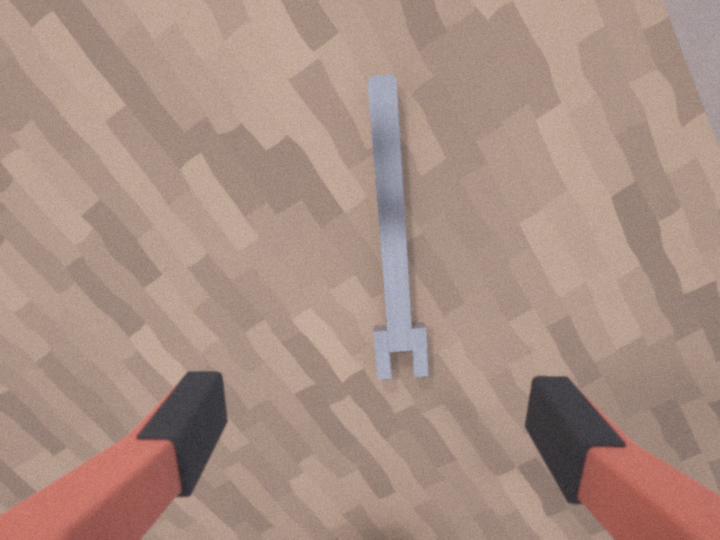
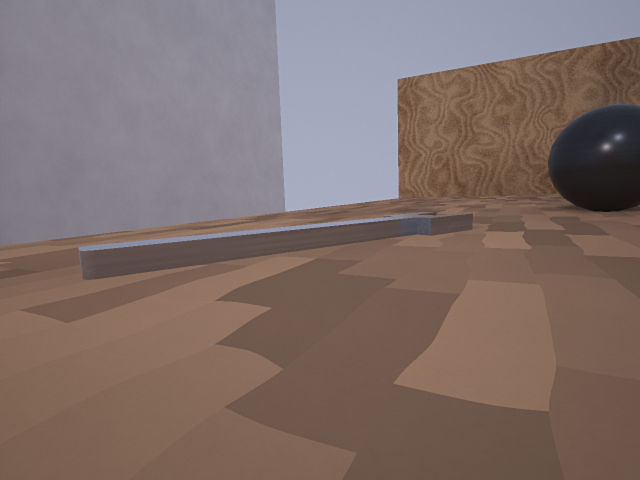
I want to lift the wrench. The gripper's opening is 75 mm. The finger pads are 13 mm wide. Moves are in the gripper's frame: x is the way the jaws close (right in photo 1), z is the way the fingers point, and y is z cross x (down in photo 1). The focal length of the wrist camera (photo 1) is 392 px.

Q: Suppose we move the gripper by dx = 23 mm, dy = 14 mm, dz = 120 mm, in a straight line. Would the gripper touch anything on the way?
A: No.

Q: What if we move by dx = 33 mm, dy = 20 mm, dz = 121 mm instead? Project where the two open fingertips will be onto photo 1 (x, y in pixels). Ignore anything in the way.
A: (362, 297) and (497, 298)
